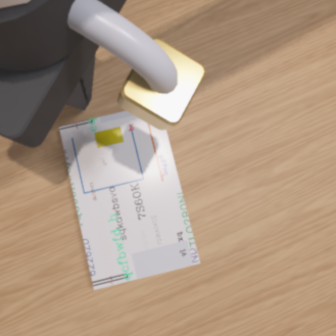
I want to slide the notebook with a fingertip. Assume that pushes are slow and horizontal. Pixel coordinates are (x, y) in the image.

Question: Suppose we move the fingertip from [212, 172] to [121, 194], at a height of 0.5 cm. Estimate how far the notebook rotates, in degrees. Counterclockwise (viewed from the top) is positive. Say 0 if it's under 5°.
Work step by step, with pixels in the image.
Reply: In the image, it goes mostly left.
The center of mass is at [127, 192].
The push's line passes through the center of mass.
Pushing left, through the center of mass, slides it with almost no turn.
Answer: 0
